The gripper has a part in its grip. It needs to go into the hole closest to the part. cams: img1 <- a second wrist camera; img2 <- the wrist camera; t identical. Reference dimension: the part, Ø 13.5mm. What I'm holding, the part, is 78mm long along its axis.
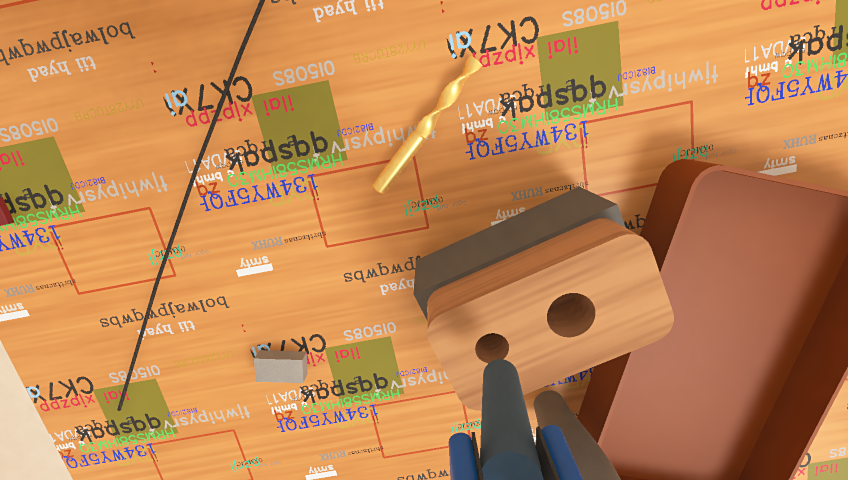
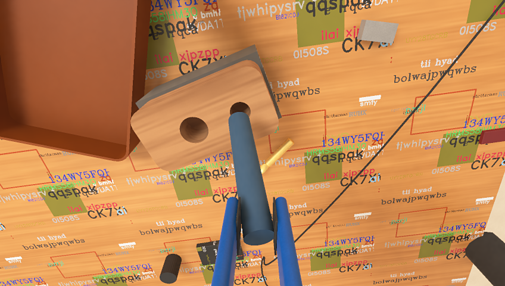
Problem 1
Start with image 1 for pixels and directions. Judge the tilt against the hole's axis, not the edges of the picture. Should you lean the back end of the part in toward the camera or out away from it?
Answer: away

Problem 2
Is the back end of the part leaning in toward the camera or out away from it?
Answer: toward

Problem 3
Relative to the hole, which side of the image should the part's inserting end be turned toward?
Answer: Left

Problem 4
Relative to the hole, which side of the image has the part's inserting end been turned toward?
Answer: Right

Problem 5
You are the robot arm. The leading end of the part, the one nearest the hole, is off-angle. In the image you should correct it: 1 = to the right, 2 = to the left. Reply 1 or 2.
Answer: 2

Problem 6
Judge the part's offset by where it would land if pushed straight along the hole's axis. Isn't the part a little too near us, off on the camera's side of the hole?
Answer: No

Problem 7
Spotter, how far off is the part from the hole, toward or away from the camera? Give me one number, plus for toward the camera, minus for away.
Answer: -1.2 mm
